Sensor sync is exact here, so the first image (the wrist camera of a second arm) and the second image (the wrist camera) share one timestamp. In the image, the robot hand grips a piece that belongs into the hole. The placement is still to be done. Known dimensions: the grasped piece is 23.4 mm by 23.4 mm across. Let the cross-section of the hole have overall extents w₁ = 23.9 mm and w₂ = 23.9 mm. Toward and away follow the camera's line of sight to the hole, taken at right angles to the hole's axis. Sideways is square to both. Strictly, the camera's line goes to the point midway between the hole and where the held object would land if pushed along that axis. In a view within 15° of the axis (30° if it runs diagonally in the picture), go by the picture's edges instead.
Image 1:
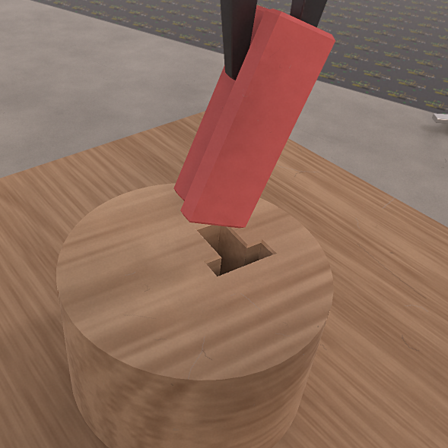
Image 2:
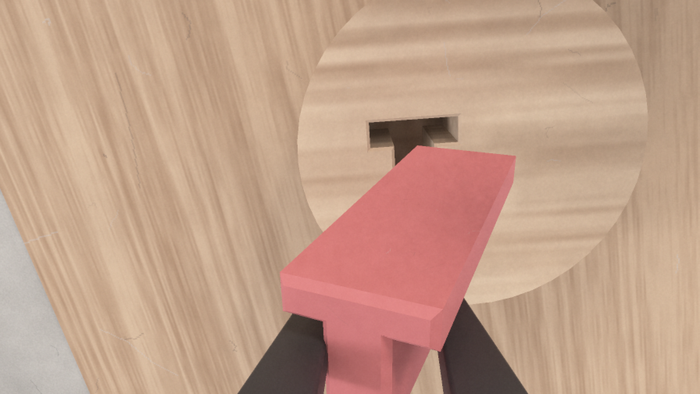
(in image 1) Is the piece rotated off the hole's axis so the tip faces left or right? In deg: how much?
Left, 17 deg
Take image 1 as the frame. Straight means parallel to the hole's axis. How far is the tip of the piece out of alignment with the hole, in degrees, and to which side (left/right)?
17 degrees, left
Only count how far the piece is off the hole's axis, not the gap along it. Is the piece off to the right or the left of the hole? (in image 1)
It's off to the left.
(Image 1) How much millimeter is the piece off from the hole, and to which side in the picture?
11 mm to the left
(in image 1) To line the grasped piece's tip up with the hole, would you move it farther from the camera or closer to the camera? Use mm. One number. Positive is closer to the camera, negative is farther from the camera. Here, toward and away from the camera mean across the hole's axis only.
-2
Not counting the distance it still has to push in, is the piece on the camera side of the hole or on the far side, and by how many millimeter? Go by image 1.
On the camera side, 2 mm.
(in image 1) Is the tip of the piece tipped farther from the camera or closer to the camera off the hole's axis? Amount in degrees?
Closer, 17 deg
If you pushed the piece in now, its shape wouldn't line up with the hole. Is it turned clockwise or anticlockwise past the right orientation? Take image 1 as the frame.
It's turned clockwise past it.
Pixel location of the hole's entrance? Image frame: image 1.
(226, 243)
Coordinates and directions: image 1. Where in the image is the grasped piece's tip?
(199, 209)
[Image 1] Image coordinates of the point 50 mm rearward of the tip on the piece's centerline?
(261, 70)
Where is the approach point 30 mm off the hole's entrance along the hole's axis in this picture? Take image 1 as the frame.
(235, 174)
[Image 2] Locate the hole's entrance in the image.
(415, 163)
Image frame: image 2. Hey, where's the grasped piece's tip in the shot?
(463, 194)
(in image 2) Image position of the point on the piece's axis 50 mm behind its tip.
(395, 300)
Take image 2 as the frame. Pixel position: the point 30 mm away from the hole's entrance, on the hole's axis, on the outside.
(430, 197)
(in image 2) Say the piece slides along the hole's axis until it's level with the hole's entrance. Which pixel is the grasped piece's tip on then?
(451, 176)
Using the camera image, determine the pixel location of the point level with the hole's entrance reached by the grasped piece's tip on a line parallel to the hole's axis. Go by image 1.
(197, 243)
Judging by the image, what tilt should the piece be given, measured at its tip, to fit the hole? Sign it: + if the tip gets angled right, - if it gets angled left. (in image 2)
-23°
